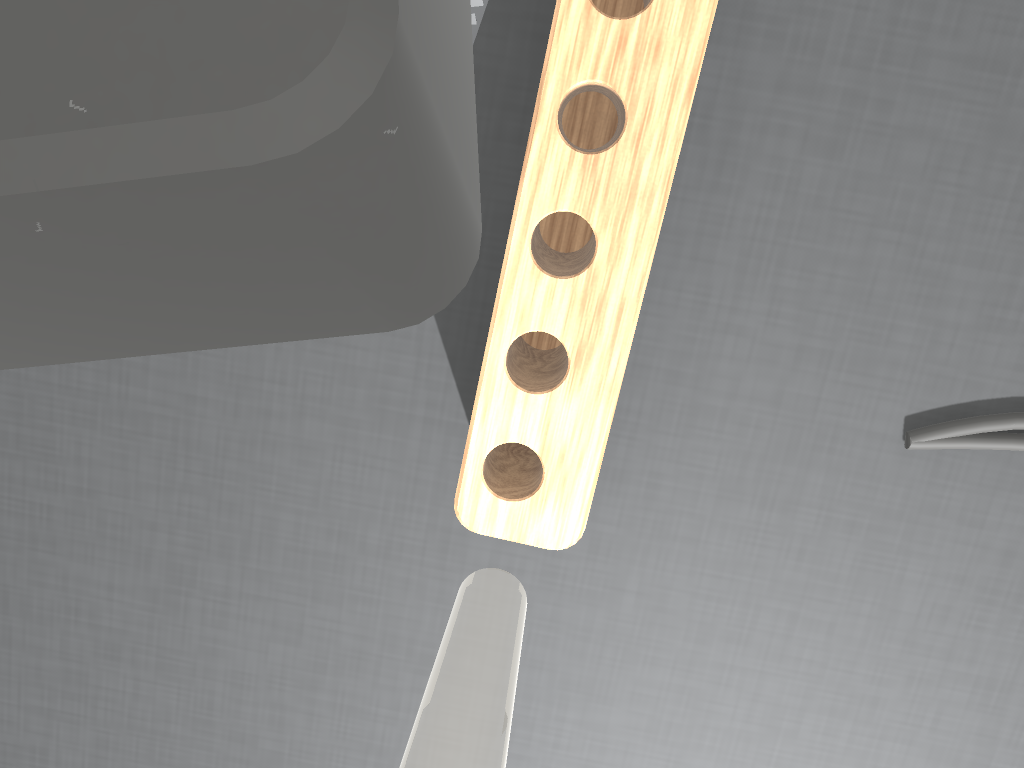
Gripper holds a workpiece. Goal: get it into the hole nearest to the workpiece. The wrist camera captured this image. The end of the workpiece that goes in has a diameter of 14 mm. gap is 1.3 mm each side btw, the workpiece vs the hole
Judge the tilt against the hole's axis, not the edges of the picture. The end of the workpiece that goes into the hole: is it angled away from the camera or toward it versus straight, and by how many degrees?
Away from the camera, 6°

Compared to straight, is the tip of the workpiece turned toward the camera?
No

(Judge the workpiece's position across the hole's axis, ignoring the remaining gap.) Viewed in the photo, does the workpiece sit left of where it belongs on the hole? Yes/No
No
